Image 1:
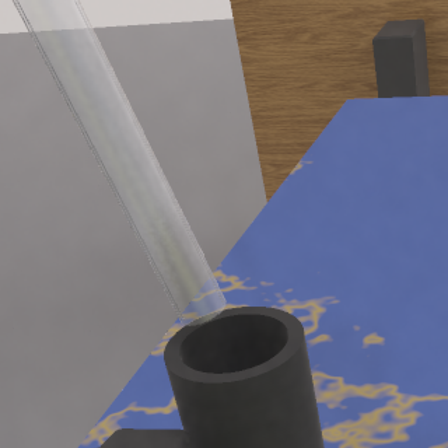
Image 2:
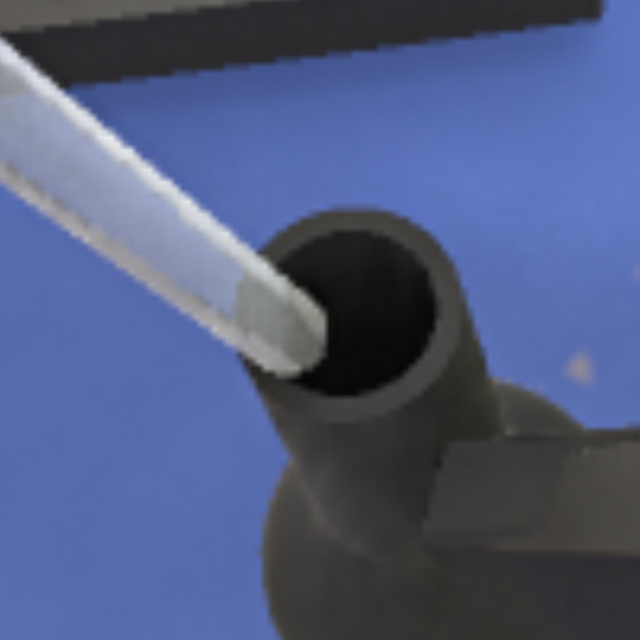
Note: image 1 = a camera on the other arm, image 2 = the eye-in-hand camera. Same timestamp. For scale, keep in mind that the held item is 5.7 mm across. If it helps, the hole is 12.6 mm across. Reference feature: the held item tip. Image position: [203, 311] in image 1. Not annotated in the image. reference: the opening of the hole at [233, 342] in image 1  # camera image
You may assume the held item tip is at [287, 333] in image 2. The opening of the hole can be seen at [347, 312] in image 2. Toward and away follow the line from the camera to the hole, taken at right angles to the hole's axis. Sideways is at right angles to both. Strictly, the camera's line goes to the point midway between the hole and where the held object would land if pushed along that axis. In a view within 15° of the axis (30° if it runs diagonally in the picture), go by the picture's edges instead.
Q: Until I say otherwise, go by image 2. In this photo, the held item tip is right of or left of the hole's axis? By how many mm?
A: Left, 4.4 mm

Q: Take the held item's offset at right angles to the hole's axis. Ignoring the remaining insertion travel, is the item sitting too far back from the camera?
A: No.

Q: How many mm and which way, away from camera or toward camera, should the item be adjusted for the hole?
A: 0.9 mm away from the camera.

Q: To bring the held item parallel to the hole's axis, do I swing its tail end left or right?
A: Right

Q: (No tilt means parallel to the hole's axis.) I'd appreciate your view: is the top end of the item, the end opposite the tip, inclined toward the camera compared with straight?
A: Yes

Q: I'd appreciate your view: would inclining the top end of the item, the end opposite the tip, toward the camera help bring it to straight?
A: No
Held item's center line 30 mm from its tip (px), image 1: [75, 58]
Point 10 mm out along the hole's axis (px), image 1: [216, 263]
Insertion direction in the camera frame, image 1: [0.13, 0.80, 0.58]
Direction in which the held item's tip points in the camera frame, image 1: [0.35, 0.77, 0.54]
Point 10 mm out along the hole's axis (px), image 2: [322, 252]
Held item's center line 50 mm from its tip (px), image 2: [55, 155]
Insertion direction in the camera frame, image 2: [0.04, 0.56, 0.83]
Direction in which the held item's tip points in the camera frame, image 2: [0.10, 0.37, 0.93]
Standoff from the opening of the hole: 2.7 mm
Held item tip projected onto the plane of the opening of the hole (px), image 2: [294, 348]
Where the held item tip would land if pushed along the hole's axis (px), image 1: [208, 331]

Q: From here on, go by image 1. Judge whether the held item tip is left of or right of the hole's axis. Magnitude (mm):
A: Left, 2.5 mm

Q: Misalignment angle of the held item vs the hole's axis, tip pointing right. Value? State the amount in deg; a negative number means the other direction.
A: 12
